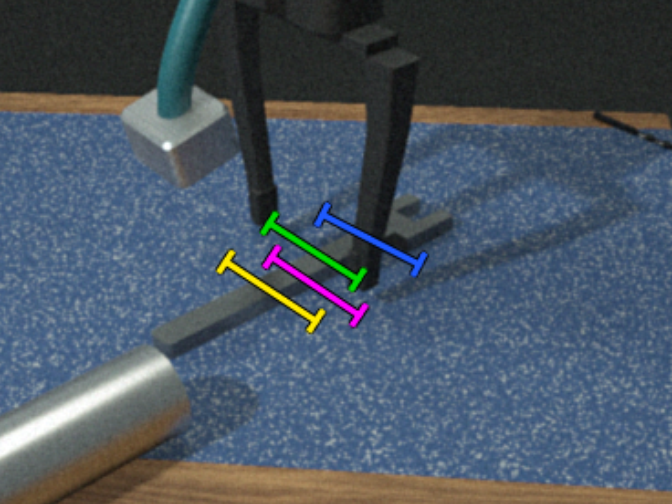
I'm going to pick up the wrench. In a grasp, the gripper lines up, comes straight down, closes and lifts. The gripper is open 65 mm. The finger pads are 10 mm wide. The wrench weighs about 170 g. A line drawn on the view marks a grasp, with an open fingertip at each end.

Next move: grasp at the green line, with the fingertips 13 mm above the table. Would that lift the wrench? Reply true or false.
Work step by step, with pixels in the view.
Open fingertips: (269, 223) and (357, 279)
Way in: clear.
Between the pads: nothing. They close 5 mm short of it.
Answer: false
